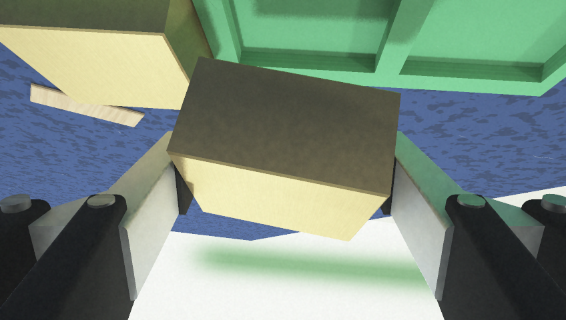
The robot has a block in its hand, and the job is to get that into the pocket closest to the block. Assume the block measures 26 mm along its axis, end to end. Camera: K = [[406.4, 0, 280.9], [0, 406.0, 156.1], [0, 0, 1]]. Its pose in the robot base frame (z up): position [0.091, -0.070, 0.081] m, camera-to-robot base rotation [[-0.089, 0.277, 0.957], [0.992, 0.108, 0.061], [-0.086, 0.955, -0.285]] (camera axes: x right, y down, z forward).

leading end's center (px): (293, 120)
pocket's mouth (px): (307, 29)
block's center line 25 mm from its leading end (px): (275, 203)
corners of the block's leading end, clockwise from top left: (201, 56), (398, 92), (358, 166), (223, 139)
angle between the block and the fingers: 47°
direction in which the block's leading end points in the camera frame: [0.20, -0.90, 0.38]
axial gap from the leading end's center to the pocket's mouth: 30 mm
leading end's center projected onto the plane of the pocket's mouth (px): (301, 29)

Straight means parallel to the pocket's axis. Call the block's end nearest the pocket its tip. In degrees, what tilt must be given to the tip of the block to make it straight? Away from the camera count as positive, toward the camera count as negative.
-6°

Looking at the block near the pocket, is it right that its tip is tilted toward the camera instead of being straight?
No

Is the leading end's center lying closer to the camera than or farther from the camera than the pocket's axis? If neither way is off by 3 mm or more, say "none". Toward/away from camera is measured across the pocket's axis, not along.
none

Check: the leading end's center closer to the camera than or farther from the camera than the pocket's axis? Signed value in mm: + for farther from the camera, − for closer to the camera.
0

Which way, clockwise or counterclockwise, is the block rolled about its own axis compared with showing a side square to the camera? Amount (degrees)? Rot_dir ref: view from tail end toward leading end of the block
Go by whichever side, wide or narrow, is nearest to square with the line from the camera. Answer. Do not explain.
counterclockwise, 3°

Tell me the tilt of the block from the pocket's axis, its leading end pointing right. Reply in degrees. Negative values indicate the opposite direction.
7

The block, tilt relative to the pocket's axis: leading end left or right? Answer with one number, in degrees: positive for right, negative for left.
7

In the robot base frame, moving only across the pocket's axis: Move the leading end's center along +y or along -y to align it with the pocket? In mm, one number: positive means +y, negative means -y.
2

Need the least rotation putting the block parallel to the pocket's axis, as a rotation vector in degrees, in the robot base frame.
[-7, 6, 0]

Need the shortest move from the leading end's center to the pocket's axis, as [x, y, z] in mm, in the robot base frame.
[-0.2, 1.9, 0.0]

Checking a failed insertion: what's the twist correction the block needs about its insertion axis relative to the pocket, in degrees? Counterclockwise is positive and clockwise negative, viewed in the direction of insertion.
3°

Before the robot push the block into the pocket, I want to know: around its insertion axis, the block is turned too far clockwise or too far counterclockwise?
Too far clockwise

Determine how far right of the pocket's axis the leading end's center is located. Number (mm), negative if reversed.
-2
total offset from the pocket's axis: 2 mm
